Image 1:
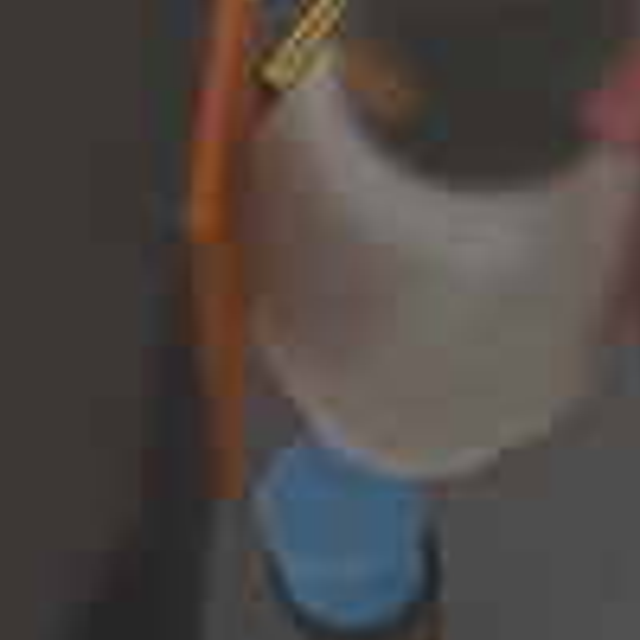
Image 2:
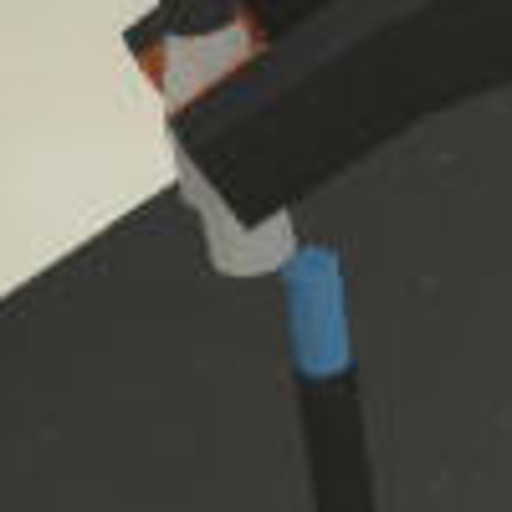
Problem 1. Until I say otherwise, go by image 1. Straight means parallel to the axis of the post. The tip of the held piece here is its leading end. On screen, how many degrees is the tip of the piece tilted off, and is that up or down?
2°, down
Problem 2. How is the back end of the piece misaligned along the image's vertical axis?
Tilted up
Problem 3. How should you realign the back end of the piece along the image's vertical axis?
Tilt it down
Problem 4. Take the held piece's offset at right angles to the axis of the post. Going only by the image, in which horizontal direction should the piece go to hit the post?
Leftward
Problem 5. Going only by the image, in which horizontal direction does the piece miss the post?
Rightward
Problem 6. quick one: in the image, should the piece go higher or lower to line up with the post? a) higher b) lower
b
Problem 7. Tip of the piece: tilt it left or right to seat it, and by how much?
Right by 4°
